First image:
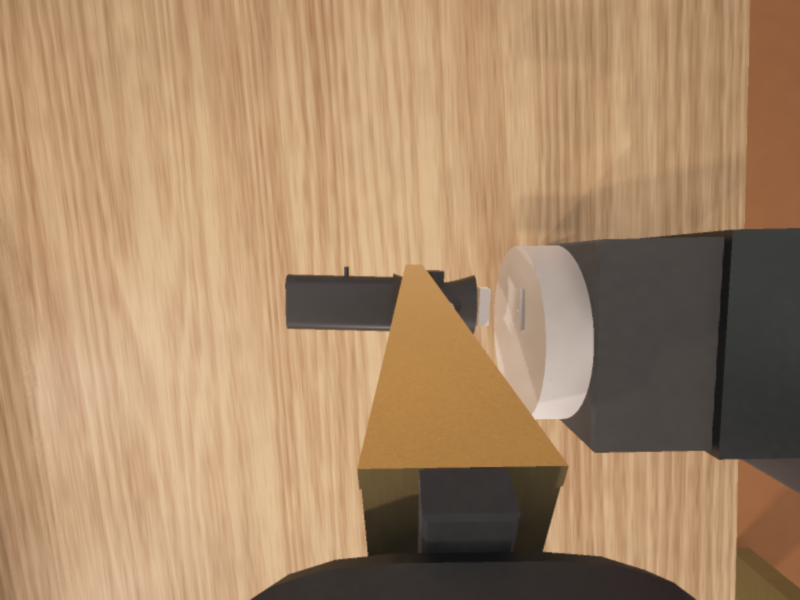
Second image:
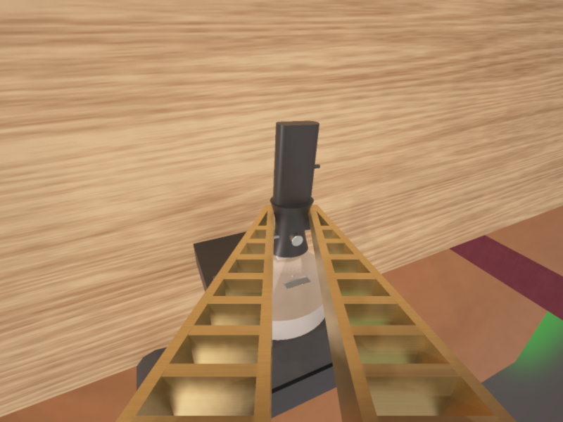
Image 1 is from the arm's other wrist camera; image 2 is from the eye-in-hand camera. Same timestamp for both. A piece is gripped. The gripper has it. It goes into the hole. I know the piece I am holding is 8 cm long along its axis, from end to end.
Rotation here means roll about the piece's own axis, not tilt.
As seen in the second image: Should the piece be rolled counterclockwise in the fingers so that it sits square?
No
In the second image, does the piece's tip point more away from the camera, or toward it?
Away
